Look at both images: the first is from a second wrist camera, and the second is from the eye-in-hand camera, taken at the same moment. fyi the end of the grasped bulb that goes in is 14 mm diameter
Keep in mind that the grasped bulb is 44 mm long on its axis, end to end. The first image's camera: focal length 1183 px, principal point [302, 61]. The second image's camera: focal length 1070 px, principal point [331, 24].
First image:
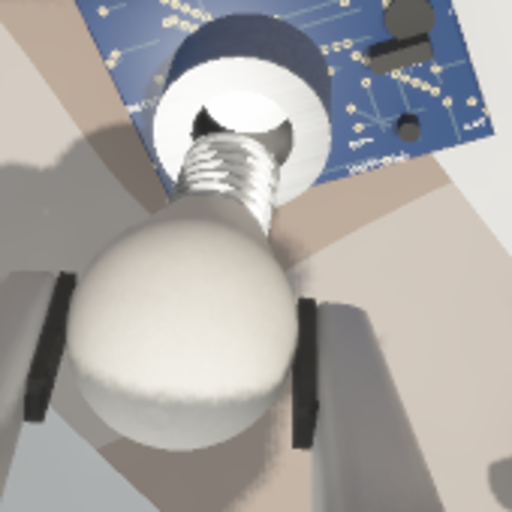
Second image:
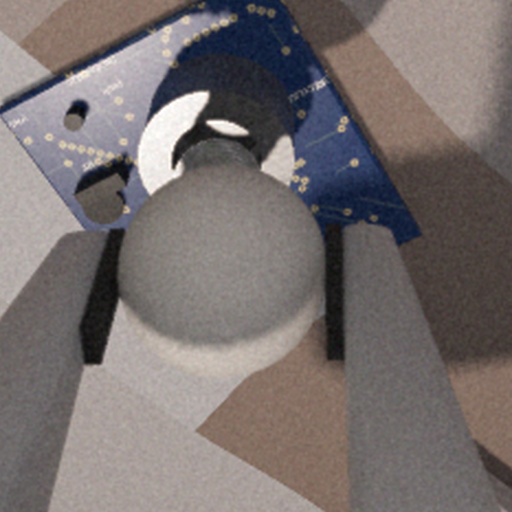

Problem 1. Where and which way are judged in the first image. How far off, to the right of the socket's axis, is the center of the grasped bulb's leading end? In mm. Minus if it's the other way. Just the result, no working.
-0.6
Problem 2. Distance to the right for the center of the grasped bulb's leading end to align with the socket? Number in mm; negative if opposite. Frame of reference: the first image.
+0.6
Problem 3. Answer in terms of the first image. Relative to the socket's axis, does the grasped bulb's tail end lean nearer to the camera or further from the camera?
Further
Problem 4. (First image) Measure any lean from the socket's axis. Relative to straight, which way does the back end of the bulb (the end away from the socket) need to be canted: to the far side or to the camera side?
Camera side
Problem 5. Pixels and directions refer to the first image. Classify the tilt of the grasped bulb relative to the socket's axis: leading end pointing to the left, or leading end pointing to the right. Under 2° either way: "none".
Right
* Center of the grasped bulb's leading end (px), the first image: [232, 169]
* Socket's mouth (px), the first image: [242, 137]
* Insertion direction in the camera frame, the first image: [0.03, -0.45, 0.89]
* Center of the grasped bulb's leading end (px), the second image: [217, 178]
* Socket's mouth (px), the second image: [216, 161]
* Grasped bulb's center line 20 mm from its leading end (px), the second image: [221, 233]
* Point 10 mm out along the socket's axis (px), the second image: [212, 193]
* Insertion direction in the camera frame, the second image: [-0.04, -0.37, 0.93]
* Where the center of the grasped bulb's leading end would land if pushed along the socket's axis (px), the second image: [220, 155]
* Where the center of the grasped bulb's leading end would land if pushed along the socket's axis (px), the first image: [237, 142]
